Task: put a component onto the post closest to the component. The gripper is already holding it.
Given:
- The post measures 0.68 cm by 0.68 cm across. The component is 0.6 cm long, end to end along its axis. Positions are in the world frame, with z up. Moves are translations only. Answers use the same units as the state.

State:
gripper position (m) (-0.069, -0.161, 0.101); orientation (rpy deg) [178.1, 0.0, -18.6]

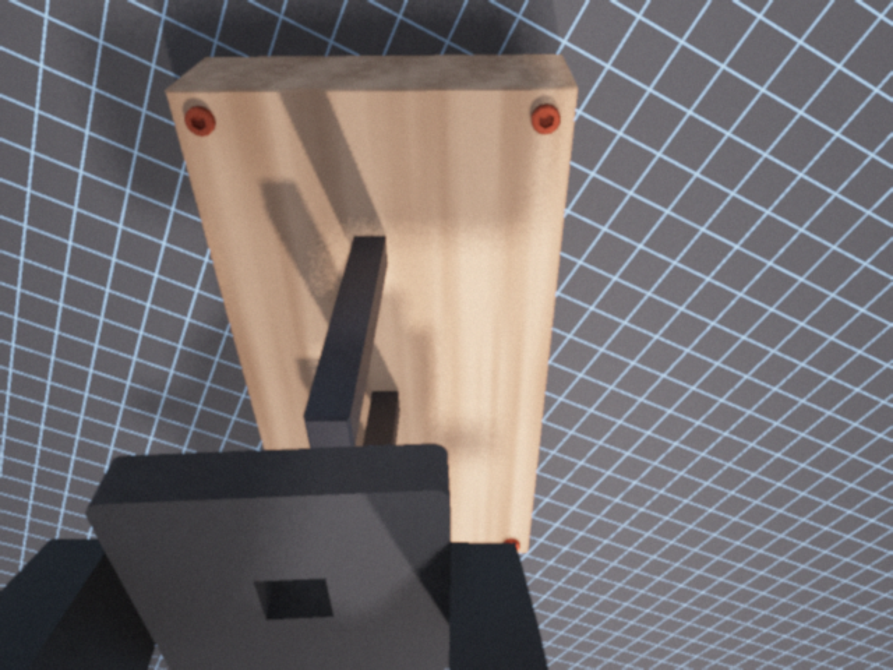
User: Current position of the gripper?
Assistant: (-0.069, -0.161, 0.101)
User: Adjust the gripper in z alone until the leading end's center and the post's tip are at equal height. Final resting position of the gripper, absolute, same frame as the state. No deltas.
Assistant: (-0.069, -0.161, 0.082)
